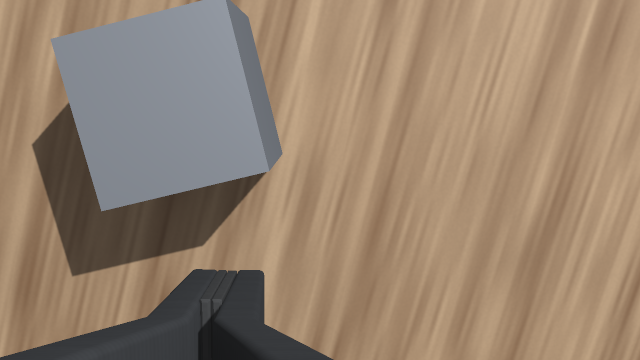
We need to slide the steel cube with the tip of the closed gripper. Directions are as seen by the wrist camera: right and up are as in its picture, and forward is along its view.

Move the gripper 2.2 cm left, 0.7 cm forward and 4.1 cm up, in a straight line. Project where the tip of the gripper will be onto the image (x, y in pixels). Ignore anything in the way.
(135, 130)

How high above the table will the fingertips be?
1.5 cm

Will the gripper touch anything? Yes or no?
Yes
